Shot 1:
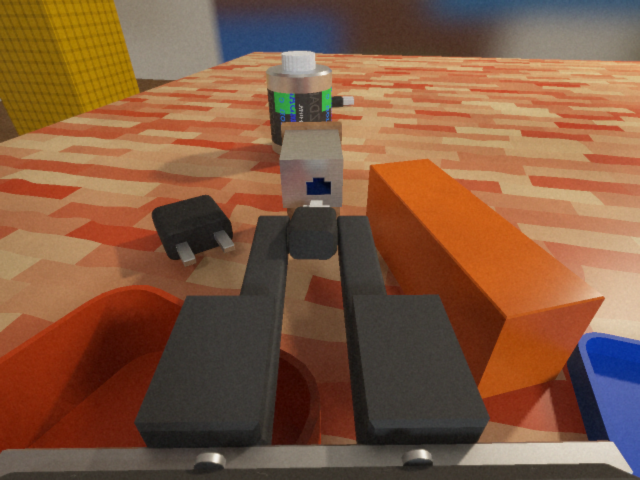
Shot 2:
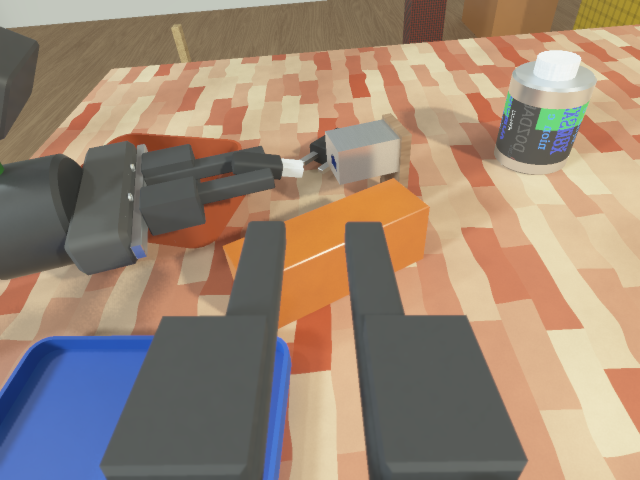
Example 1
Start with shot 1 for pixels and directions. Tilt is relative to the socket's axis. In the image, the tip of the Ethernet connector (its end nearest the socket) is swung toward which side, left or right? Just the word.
right

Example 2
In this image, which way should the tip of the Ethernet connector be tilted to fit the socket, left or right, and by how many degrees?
Left, 2 degrees

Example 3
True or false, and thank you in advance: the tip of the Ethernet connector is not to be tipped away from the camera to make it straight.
True

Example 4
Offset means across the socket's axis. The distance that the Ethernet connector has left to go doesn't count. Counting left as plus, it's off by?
1.3 mm

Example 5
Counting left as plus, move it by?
-1.3 mm

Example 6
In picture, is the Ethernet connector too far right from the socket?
No
